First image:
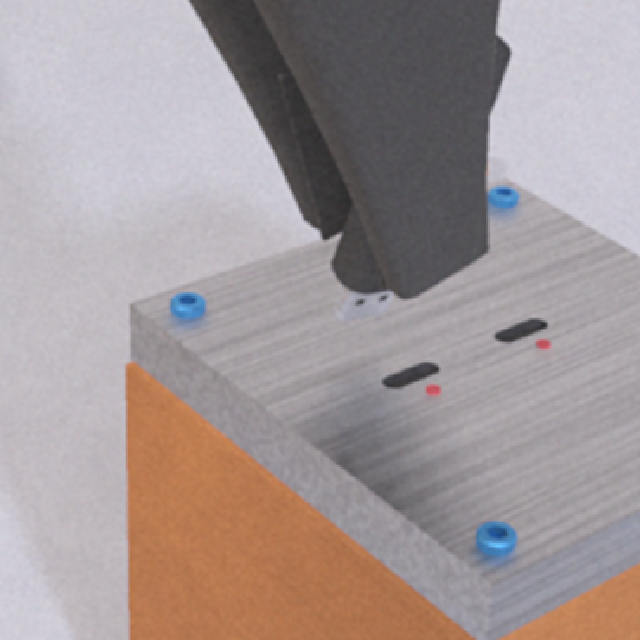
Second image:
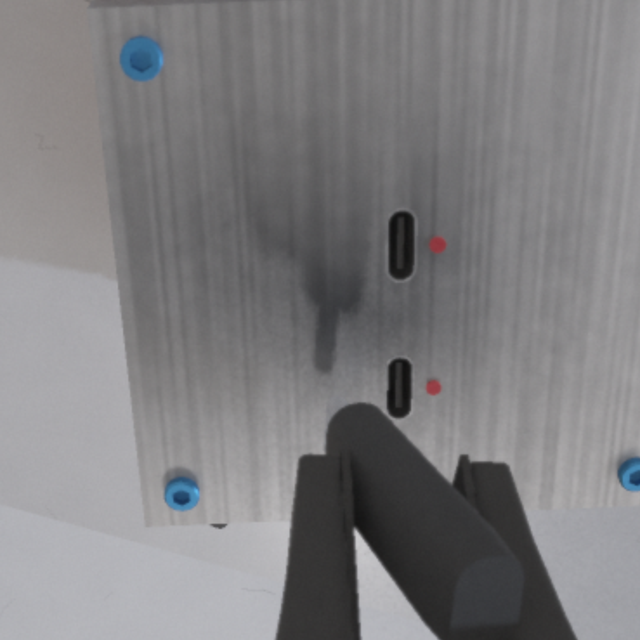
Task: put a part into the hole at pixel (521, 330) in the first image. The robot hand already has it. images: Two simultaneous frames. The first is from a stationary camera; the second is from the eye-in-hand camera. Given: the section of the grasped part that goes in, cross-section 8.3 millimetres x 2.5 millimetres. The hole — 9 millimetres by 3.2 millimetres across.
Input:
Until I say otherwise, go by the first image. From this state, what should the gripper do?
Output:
Tilt the part's rear end 14° left and 8° away from the camera, pivoting on its tip. Roll it 6° counterclockwise, as seen from its rear end. Move the part 21.5 mm right and 8.6 mm away from the camera. Then slide it straight in.
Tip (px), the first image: (359, 312)
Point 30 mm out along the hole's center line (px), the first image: (546, 129)
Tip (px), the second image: (333, 425)
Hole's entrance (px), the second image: (401, 245)
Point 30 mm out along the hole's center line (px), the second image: (436, 358)
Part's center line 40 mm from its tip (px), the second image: (474, 596)
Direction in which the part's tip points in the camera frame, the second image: [-0.28, -0.37, 0.88]
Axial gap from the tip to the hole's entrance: 5.6 mm
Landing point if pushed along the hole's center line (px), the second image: (330, 403)
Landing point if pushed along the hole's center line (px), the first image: (357, 349)
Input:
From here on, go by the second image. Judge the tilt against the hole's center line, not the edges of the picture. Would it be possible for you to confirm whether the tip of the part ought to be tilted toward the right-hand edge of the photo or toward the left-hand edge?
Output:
It ought to be tilted toward the right-hand edge.
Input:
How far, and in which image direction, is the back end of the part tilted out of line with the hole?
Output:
16° to the right
